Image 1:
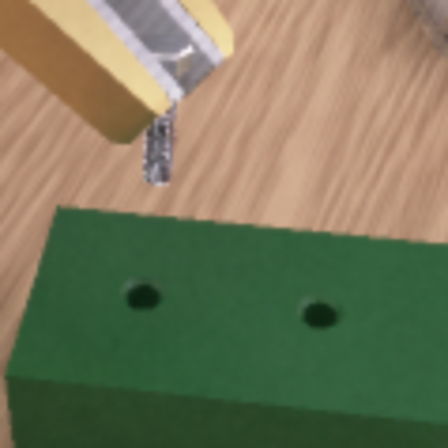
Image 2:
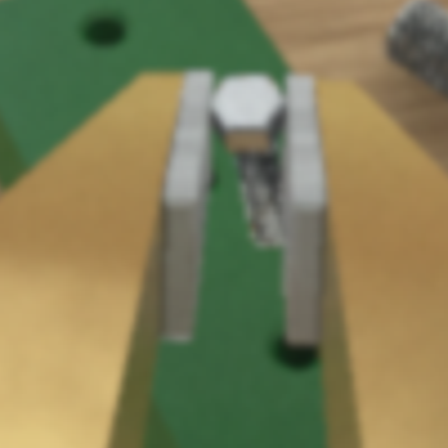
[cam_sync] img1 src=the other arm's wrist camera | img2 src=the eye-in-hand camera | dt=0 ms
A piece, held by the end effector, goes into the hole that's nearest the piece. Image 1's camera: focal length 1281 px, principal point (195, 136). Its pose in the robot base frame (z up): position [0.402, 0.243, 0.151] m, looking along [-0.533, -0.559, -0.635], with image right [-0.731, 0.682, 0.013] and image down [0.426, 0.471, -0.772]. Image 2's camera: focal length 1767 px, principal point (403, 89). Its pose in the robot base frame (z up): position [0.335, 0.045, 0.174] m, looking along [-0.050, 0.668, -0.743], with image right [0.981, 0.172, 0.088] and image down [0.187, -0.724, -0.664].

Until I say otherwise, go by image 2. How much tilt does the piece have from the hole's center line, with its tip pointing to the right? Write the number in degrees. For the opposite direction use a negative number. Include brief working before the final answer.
Tip at (272, 231)
10 mm back along its center line: (259, 169)
If it were straight, that would be at (276, 165)
The difference has a component of 16.1 px to the left
At about 10.93 px/mm, that's 16.1 / 10.93 = 1.5 mm
Its top leans asin(1.5 / 10) = 9° that way, so its tip points to the right
=> 9
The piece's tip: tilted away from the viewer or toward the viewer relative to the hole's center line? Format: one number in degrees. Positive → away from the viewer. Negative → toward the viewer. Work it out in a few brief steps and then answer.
Tip at (272, 231)
10 mm back along its center line: (259, 169)
If it were straight, that would be at (276, 165)
The difference has a component of 3.8 px toward the viewer
At about 8.47 px/mm, that's 3.8 / 8.47 = 0.4 mm
Its top leans asin(0.4 / 10) = 2° that way, so its tip points away from the viewer
=> 2
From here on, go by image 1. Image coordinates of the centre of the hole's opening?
(143, 293)
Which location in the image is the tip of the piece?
(157, 178)
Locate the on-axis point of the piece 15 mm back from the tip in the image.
(163, 79)
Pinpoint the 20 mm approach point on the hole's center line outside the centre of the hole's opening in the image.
(141, 186)
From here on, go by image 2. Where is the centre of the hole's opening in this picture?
(298, 344)
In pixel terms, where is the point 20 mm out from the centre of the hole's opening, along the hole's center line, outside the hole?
(307, 228)
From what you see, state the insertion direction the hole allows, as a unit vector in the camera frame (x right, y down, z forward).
[-0.09, 0.66, 0.74]
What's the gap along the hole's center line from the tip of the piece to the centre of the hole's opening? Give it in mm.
19.2 mm
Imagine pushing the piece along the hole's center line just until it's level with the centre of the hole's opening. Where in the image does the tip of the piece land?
(266, 343)
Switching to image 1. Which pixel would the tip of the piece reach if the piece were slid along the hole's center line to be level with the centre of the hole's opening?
(157, 279)
